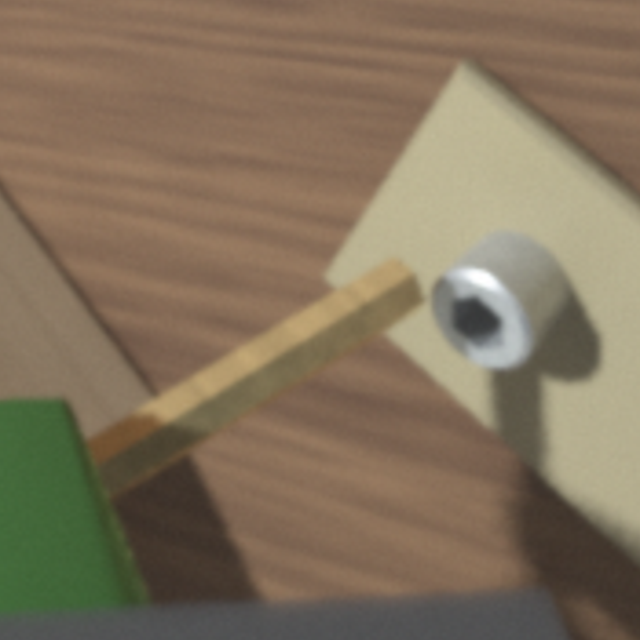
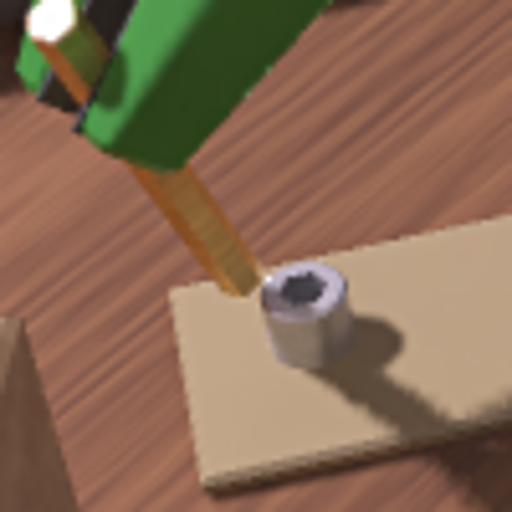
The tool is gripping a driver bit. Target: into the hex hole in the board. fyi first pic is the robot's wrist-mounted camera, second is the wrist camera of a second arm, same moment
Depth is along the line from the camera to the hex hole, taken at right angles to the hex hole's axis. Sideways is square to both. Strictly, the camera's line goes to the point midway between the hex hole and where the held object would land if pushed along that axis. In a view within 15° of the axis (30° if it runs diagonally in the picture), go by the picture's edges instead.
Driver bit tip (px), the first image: (408, 282)
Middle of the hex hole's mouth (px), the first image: (477, 322)
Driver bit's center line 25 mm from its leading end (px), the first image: (110, 462)
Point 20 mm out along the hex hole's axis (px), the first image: (314, 483)
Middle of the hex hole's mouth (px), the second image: (302, 288)
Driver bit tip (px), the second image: (242, 279)
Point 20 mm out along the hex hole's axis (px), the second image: (266, 115)
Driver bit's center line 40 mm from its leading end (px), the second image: (72, 47)
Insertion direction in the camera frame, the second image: [0.13, 0.77, 0.62]
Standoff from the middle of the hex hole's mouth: 2.1 mm
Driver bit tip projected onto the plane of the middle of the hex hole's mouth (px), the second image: (245, 296)
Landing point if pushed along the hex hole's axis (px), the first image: (424, 267)

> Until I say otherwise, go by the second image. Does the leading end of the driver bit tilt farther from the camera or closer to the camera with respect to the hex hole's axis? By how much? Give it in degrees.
Farther, 18 degrees

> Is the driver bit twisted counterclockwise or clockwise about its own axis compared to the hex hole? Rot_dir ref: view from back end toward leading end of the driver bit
Counterclockwise

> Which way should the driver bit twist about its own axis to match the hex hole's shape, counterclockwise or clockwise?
Clockwise
